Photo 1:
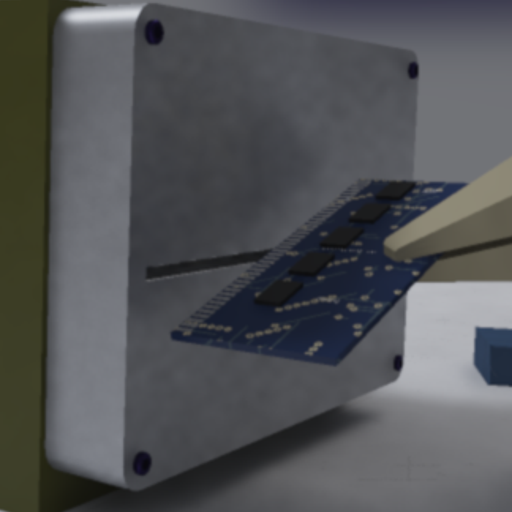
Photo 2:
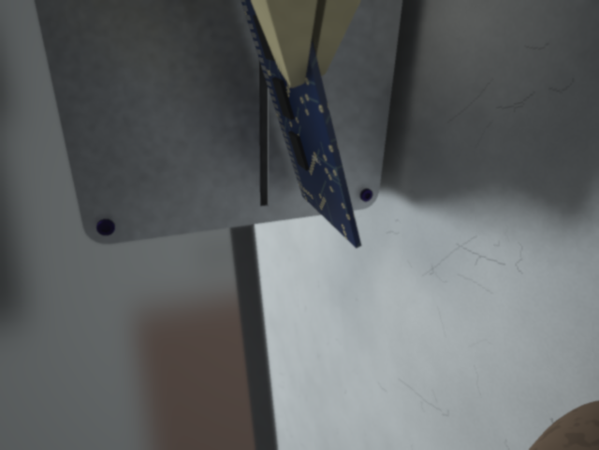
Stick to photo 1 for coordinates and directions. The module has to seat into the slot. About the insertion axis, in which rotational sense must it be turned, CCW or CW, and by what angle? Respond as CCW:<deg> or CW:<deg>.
CW:19.4
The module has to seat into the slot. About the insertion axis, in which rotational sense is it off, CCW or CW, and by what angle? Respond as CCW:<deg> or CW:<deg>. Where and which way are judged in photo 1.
CCW:19.4
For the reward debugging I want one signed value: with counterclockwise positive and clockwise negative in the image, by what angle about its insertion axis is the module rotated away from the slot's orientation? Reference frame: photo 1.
19.4°
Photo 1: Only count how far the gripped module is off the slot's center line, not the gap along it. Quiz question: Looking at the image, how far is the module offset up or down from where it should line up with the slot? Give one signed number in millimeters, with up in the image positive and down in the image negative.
+2.0 mm
